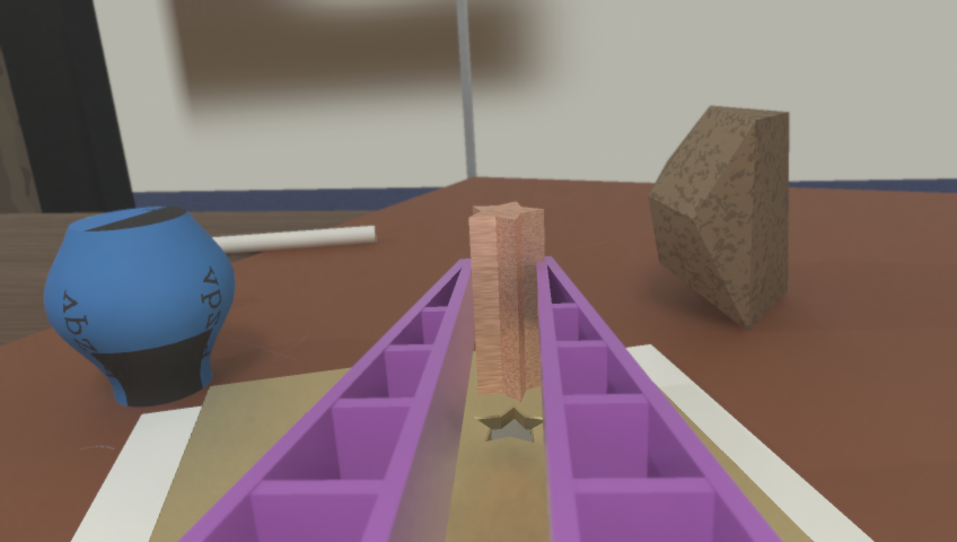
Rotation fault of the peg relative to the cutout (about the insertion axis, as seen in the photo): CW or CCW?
CW
